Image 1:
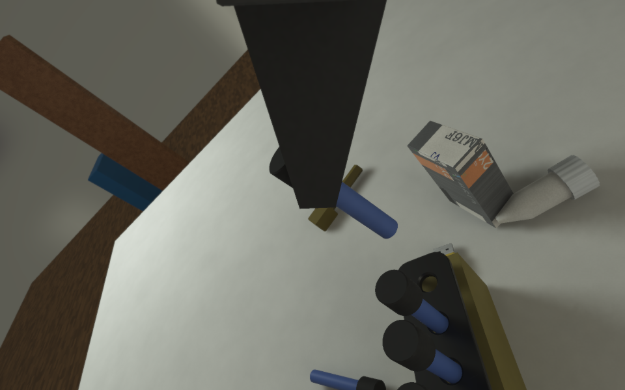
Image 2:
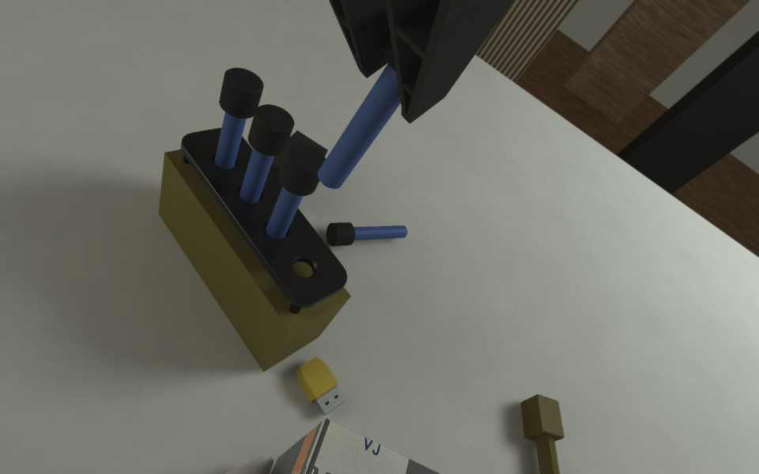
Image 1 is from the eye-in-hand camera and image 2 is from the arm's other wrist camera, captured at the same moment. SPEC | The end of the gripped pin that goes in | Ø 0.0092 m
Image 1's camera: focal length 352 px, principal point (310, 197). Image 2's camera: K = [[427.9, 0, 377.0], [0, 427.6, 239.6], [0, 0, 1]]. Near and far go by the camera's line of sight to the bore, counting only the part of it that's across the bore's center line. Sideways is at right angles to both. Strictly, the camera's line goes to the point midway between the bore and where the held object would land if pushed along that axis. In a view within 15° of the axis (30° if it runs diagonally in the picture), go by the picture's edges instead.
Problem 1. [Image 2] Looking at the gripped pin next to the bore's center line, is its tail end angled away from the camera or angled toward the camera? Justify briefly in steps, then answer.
If it were straight, the gripped pin would be seen about 48° from end-on
It's seen about 55° from end-on
Its tail end leans 55 - 48 = 7° away from the camera, so its leading end points toward the camera
Final answer: away
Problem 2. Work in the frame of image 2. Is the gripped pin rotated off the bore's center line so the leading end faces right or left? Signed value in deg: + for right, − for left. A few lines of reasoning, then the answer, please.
Leading end at (328, 180)
30 mm back along its center line: (374, 112)
If it were straight, that would be at (363, 111)
The difference has a component of 10.3 px right
At about 3.44 px/mm, that's 10.3 / 3.44 = 3.0 mm
Its tail end leans asin(3.0 / 30) = 6° that way, so its leading end points left
Final answer: -6
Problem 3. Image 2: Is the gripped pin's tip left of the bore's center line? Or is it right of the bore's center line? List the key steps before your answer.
Leading end at (328, 180), bore at (304, 266)
Gap along the axis ≈ 57.2 mm
Pushed straight in, it lands at (283, 268)
Its miss has a component of 17.7 px left
Scale that way ≈ 2.29 px/mm
Offset = 17.7 / 2.29 = 7.7 mm
Final answer: left
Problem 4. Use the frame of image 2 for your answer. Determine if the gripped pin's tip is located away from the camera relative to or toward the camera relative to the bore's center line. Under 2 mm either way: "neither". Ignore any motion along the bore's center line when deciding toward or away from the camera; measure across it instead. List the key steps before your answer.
Image 2: leading end at (328, 180), bore at (304, 266)
Image 1: leading end at (390, 230), bore at (427, 282)
Let g be the gap along the axis, d the offset away from image 2's camera, and s the offset to the right in image 2
s ≈ -7.7 mm
In image 2 it looks 29.2 mm out along the axis: 0.6 g + 0.8 d + 0.03 s = 29.2
In image 1 it looks -6.2 mm across the axis (down is positive): 1.0 d = -6.2
Solving: g = 57.3 mm, d = -6.2 mm
Final answer: toward
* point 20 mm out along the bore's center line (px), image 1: (410, 266)
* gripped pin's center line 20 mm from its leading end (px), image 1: (359, 208)
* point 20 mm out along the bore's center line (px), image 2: (319, 241)
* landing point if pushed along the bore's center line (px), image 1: (445, 282)
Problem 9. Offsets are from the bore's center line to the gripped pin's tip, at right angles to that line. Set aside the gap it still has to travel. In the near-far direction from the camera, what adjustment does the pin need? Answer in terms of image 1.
Move it farther from the camera.
